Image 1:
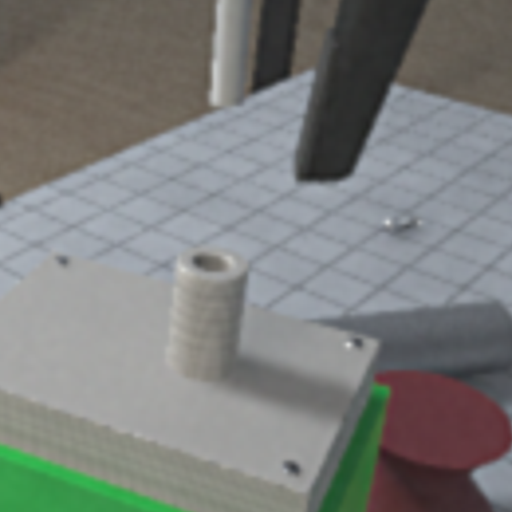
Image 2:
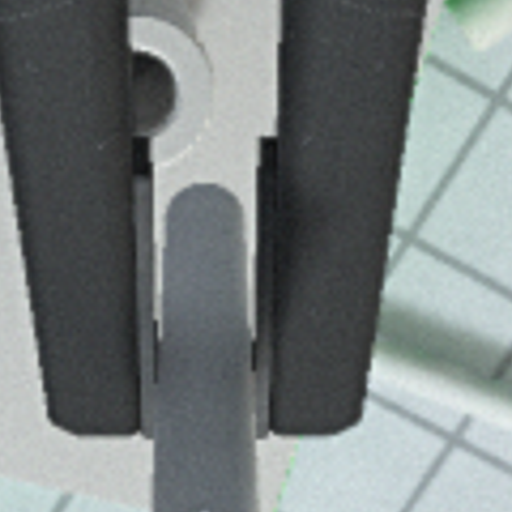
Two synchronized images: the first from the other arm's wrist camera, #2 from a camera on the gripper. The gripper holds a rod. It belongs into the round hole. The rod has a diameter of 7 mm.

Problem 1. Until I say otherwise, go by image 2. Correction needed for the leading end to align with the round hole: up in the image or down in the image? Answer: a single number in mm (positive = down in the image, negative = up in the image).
-0.9

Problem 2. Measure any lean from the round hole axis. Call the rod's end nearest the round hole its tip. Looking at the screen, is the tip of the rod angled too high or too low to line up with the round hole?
Too high

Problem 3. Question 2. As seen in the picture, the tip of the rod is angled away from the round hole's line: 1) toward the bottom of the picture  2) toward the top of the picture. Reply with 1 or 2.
2

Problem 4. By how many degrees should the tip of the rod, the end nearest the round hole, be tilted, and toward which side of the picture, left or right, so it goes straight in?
5° to the left

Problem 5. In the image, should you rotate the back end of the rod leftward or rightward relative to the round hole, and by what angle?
Rightward, 5°
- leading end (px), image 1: (227, 103)
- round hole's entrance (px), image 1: (213, 262)
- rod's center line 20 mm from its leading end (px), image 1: (233, 10)
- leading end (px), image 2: (204, 221)
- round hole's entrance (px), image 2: (134, 93)
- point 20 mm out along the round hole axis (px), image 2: (148, 146)
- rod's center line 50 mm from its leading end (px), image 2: (205, 480)
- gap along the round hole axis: 40.7 mm
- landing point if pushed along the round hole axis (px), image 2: (167, 101)
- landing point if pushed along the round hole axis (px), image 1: (208, 268)
